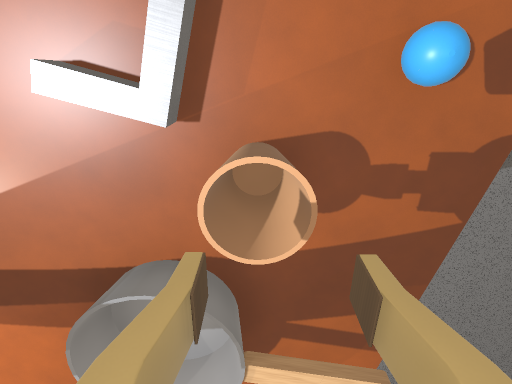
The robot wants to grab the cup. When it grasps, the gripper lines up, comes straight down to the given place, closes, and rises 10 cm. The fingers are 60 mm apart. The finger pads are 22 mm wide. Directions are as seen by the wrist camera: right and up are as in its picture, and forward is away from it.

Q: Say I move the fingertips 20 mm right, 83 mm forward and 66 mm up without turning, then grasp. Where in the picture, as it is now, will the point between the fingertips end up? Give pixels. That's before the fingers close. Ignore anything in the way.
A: [298, 146]

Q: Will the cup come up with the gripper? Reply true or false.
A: false
